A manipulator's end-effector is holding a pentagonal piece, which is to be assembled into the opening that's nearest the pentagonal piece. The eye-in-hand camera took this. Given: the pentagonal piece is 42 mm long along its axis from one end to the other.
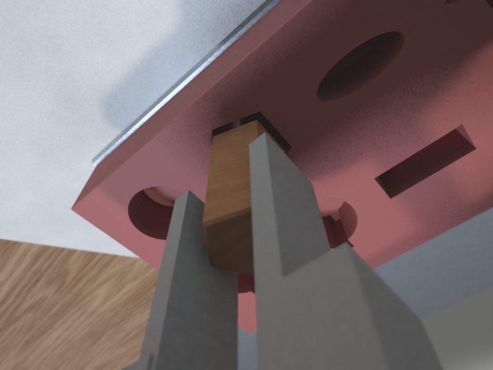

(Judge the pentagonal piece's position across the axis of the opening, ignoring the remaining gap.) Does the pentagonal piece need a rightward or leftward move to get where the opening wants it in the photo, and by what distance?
Rightward, 0.7 mm
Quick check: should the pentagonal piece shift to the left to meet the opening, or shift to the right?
It should shift to the right.
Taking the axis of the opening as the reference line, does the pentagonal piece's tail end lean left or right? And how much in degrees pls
0°
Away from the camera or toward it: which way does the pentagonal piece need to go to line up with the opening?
toward
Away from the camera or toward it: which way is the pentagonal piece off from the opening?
away
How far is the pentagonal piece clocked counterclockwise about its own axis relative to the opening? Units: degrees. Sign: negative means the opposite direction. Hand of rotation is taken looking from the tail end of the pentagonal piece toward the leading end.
0
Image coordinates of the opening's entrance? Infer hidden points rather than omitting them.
[249, 150]
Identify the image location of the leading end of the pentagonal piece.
[247, 153]
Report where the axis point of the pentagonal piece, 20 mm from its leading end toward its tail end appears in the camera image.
[247, 189]
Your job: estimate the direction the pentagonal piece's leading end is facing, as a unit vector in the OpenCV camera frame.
[-0.01, -0.57, 0.82]
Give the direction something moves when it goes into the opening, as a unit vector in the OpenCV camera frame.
[-0.01, -0.57, 0.82]
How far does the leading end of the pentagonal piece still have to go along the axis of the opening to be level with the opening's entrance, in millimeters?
0.2 mm
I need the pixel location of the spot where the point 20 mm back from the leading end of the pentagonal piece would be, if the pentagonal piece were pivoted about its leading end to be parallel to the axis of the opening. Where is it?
[248, 189]
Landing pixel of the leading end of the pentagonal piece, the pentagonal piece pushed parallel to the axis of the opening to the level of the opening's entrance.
[247, 152]
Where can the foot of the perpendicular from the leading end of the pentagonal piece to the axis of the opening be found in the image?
[249, 150]
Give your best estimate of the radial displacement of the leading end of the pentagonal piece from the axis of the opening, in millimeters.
1.1
